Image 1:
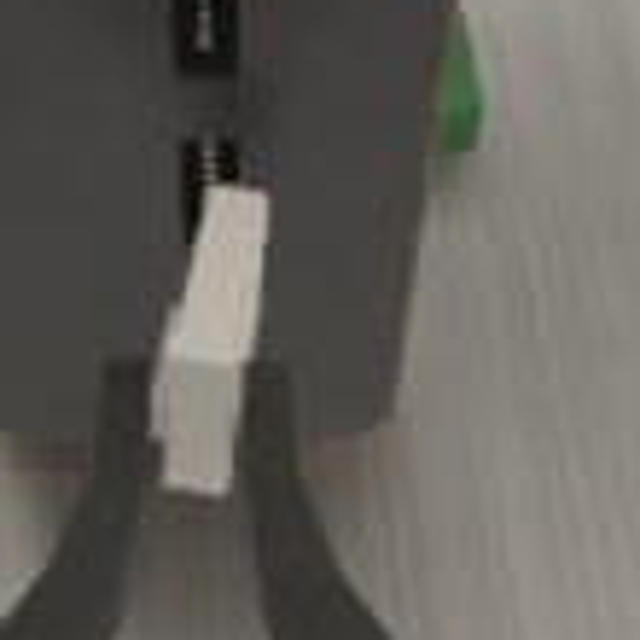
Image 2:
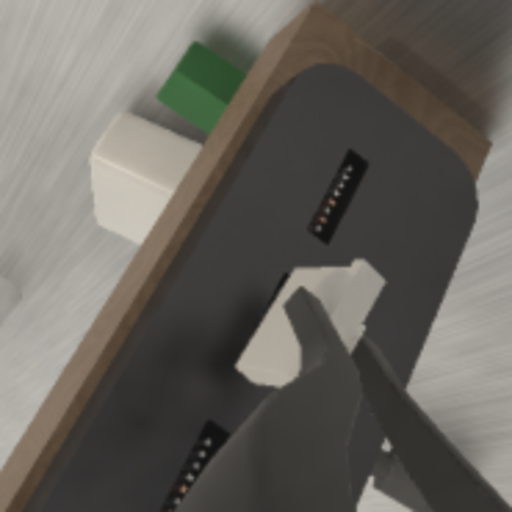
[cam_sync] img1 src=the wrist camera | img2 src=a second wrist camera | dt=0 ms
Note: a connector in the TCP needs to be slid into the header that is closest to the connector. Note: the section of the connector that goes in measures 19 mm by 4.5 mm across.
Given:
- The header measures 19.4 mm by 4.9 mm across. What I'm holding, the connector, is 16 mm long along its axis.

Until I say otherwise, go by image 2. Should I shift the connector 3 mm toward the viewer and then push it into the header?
Not yet. That move goes the wrong way. Swing the connector's tail end 11° toward the top of the picture and 2° toward the viewer, pivoting on its leading end. Shift the connector 3 mm away from the viewer. Then push it straight in.
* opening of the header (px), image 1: (209, 199)
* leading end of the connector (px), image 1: (235, 253)
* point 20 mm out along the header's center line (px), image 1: (206, 421)
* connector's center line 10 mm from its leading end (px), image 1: (212, 358)
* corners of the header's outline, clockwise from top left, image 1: (177, 139), (238, 139), (239, 253), (183, 253)
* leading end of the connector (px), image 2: (274, 324)
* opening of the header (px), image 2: (271, 327)
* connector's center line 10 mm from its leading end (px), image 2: (314, 326)
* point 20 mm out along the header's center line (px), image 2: (340, 306)
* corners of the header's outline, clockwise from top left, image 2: (284, 271), (307, 287), (257, 386), (233, 368)
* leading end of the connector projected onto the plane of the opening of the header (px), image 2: (255, 330)
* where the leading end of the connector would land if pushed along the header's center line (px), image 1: (235, 186)
